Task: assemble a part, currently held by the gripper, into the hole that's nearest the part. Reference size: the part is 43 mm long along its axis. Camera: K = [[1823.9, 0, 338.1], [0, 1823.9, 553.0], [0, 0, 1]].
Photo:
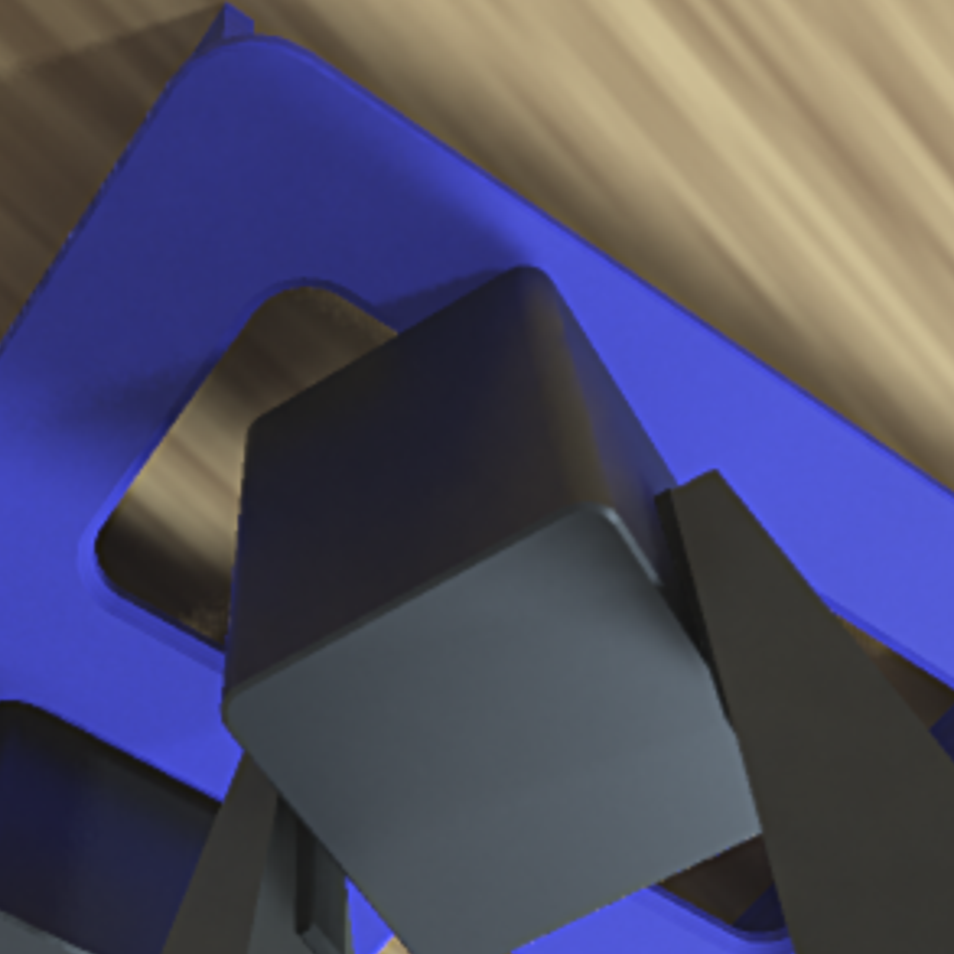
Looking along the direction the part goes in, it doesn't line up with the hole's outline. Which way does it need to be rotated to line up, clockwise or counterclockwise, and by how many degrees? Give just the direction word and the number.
counterclockwise 23
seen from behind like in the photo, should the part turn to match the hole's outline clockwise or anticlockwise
anticlockwise
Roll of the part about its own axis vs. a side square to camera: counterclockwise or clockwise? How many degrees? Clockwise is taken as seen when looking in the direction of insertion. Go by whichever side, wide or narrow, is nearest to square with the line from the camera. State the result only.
Counterclockwise, 23 deg
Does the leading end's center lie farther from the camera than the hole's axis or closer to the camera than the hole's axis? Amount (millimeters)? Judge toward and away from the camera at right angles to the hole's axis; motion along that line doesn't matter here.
Closer, 3.9 mm
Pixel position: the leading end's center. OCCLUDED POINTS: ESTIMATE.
(471, 475)
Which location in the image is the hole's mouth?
(342, 529)
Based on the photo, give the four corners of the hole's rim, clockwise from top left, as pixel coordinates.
(288, 268), (619, 480), (388, 752), (69, 577)
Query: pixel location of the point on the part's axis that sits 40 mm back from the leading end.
(508, 734)
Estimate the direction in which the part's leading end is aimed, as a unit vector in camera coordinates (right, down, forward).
[0.00, -0.50, 0.87]
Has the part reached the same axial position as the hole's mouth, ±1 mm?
Yes
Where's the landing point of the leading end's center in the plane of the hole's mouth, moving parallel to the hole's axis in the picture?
(470, 471)
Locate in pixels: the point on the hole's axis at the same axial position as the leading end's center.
(342, 533)
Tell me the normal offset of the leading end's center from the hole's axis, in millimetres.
12.9 mm
